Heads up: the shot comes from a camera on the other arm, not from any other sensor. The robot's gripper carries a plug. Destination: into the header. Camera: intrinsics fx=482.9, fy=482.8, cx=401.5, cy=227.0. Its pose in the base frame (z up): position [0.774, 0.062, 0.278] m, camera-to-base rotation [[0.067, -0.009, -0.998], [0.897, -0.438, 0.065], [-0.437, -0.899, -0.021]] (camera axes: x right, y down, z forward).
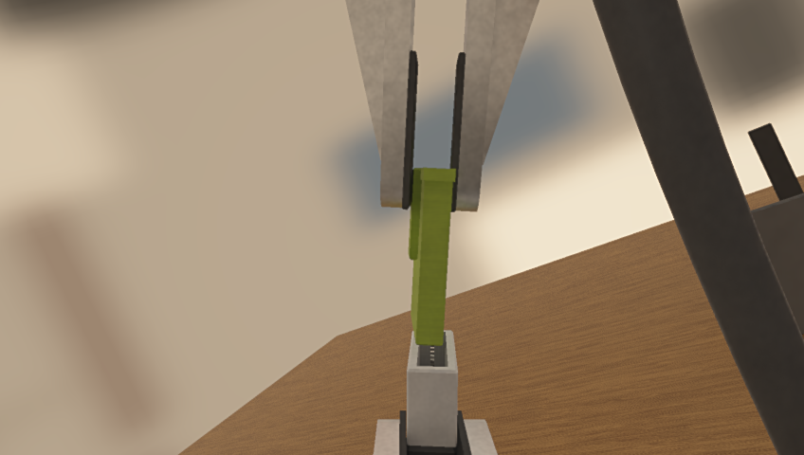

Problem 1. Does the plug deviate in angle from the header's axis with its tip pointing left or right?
left
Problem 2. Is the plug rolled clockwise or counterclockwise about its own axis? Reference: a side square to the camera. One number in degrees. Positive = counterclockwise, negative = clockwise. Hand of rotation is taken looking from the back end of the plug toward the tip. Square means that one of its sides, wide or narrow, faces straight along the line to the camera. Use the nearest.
5
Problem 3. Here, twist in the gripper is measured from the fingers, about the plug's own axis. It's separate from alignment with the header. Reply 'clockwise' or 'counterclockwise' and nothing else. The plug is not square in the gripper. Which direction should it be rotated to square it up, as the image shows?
clockwise
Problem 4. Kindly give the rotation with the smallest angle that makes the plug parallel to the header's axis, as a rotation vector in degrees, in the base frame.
[3, -1, 0]
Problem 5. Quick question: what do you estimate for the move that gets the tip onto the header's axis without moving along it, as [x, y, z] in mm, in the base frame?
[1.9, 0.9, -0.7]
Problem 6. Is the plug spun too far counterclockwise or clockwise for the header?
Counterclockwise
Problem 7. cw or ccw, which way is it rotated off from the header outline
ccw
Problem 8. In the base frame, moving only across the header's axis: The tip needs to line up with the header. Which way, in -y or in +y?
+y
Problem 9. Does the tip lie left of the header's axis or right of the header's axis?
left
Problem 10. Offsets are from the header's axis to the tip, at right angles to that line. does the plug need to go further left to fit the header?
no
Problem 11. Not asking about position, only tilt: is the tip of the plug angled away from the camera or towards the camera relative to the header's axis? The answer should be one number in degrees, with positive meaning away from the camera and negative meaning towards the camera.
0
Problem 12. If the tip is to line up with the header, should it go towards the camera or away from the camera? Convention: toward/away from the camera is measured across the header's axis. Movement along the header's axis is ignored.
towards
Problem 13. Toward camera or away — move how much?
2 mm toward the camera.
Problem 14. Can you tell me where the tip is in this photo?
[425, 329]
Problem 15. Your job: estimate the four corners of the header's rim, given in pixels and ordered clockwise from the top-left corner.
[419, 331], [445, 331], [448, 367], [416, 366]
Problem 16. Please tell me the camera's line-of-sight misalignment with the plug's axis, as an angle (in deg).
72
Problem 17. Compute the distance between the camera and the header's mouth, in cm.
8.9 cm
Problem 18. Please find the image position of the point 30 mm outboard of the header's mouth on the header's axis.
[434, 178]
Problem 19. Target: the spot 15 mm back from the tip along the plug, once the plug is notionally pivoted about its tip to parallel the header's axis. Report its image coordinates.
[425, 247]
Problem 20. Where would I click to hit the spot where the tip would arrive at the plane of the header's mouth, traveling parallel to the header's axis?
[425, 343]
